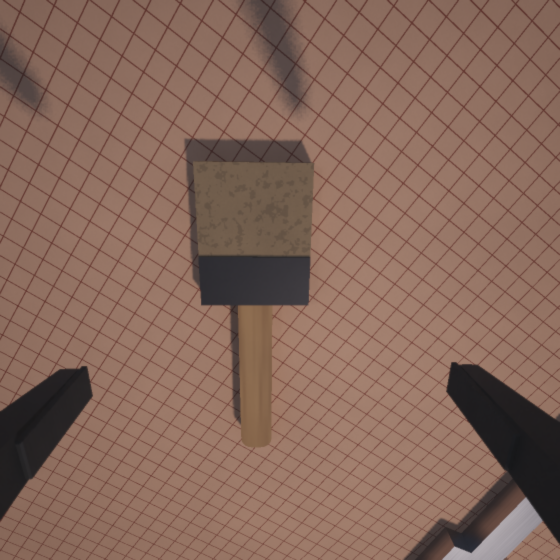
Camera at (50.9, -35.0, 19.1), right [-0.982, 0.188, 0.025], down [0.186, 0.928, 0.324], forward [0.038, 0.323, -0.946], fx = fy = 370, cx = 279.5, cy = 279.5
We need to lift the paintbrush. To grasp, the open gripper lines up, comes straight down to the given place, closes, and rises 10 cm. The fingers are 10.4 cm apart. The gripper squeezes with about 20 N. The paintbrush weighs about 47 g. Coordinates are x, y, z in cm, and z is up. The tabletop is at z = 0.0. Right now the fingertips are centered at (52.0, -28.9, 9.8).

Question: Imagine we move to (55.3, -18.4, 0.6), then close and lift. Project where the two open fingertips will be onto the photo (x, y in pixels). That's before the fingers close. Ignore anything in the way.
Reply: (168, 446) and (336, 443)

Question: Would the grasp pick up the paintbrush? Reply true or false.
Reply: false
